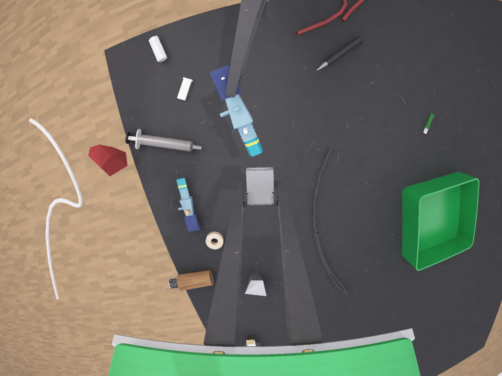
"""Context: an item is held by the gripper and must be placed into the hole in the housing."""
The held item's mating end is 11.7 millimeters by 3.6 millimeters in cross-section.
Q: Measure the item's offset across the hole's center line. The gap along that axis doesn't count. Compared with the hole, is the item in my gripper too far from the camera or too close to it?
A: It's too far from the camera.
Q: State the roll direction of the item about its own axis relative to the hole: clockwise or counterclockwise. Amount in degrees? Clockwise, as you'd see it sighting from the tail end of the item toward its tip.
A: Hard to tell from this view: probably between 17.0° clockwise and 16.0° counterclockwise. A closer look or another angle would help.
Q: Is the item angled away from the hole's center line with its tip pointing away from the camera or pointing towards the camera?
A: away
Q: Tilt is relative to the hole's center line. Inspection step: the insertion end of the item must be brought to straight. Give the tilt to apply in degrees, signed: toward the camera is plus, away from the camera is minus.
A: 9.1°
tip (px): (256, 154)
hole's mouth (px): (259, 169)
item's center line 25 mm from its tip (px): (244, 126)
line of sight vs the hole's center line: 74.5°
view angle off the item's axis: 70.0°
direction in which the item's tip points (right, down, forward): [0.37, 0.82, 0.44]
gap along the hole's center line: 2 mm
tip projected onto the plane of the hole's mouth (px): (256, 156)
